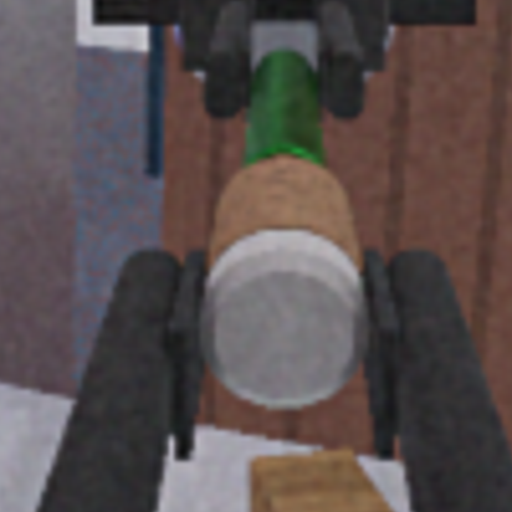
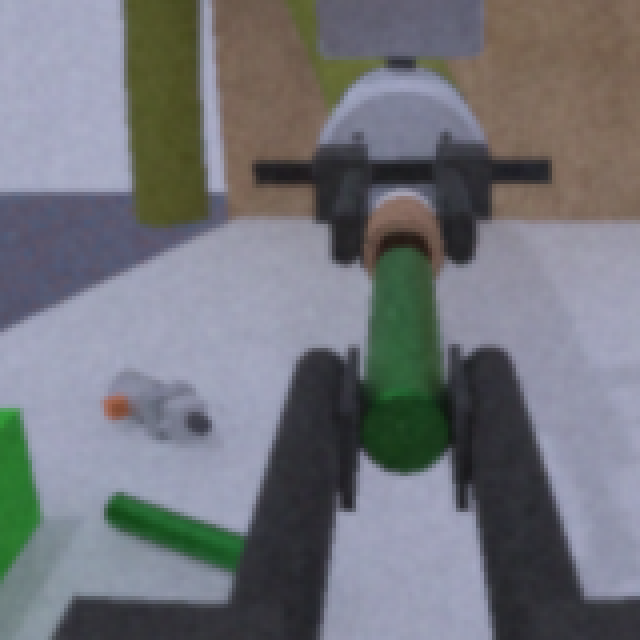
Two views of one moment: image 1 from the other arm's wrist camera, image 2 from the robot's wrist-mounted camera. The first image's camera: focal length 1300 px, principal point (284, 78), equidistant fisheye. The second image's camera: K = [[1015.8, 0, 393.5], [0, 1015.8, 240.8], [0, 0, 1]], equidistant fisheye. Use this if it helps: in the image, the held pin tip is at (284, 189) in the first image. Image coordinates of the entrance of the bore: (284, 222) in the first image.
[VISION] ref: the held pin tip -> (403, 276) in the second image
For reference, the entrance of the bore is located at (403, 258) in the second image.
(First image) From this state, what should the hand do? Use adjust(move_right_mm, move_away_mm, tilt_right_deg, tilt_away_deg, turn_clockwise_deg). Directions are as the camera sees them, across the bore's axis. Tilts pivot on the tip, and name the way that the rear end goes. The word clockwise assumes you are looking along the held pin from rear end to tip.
adjust(0.0, 0.0, 0, 0, 0)
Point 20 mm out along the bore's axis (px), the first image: (284, 184)
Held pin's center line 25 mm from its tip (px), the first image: (284, 149)
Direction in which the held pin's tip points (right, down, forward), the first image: [0.00, 0.20, -0.98]
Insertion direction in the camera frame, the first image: [0.00, 0.20, -0.98]
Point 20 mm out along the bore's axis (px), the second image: (403, 279)
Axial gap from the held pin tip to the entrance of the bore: 17 mm
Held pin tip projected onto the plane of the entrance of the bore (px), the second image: (403, 258)
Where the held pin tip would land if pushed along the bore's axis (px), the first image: (284, 222)
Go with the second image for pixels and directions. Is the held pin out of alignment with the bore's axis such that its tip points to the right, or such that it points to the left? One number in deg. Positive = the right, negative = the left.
0
